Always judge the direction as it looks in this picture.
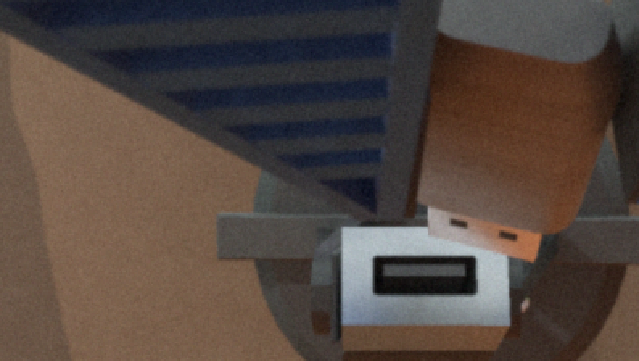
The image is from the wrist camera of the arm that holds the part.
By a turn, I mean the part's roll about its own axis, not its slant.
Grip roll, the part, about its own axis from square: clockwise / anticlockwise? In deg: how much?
Clockwise, 21 deg

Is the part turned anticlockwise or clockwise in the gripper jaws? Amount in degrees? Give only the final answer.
Clockwise, 21 deg

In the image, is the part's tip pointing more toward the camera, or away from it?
Away
